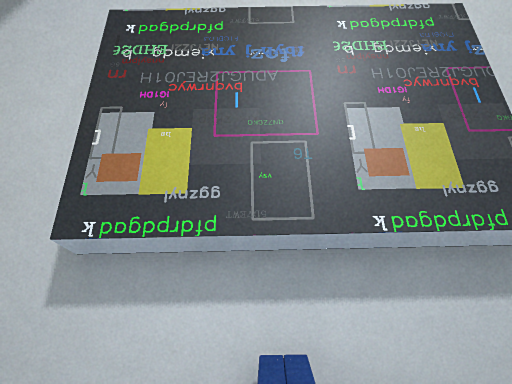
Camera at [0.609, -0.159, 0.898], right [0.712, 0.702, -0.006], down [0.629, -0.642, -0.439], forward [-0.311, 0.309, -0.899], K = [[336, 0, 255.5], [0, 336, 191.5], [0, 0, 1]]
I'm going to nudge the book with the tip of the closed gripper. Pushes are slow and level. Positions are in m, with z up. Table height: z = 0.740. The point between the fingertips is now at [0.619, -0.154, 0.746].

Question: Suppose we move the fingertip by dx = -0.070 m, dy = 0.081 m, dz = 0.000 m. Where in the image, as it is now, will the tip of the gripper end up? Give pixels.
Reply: [290, 144]

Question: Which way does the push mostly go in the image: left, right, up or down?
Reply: up

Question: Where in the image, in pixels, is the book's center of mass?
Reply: [292, 113]

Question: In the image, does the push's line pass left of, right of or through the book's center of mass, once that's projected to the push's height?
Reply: Through it

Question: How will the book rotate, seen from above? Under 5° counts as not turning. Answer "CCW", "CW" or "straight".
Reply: straight
